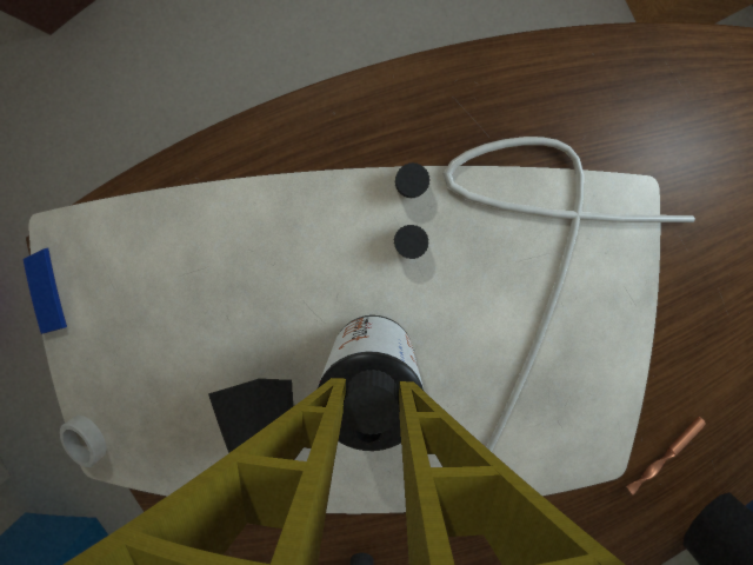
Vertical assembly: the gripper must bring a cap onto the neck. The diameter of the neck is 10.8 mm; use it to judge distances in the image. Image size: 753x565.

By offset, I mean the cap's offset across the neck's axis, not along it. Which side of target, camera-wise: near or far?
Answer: Near.
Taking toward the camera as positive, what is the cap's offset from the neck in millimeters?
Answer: 16.2 mm
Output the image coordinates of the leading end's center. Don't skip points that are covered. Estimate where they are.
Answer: (372,393)
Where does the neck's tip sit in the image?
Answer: (368,432)
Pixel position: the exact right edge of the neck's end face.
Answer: (383,432)
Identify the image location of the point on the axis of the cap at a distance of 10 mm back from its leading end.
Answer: (371,407)
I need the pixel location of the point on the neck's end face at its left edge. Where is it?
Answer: (353,431)
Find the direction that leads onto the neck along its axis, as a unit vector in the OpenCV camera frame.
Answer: [0.01, -0.15, 0.99]
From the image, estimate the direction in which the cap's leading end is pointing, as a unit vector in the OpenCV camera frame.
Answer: [0.03, -0.16, 0.99]
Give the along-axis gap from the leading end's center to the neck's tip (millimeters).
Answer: 1.7 mm
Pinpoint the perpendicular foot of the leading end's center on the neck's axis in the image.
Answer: (368,434)
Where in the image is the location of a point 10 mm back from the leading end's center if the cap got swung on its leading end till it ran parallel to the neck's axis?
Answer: (371,407)
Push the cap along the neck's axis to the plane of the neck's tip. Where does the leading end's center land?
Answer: (372,391)
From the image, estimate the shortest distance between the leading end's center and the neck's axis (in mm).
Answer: 16.2 mm
